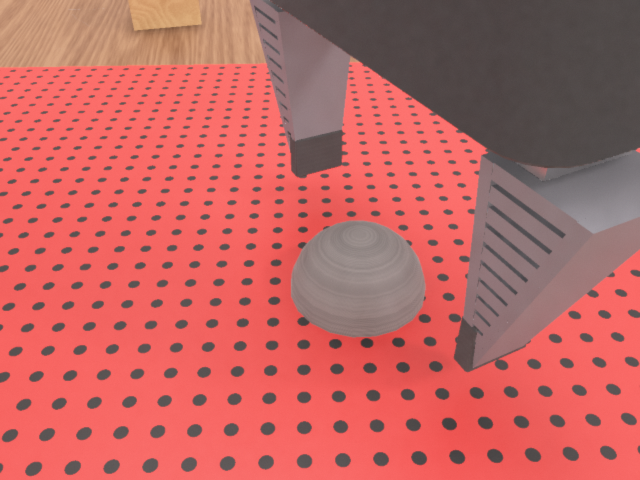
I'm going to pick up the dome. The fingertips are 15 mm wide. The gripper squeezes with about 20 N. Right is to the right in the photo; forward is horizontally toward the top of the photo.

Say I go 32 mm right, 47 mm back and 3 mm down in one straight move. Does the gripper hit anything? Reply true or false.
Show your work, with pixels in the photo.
Path of the gripper's tip: (386, 242) to (542, 378)
Height above the table: 13 mm to 10 mm
After 31 mm, a finger hits the dome at (351, 224).
Answer: true
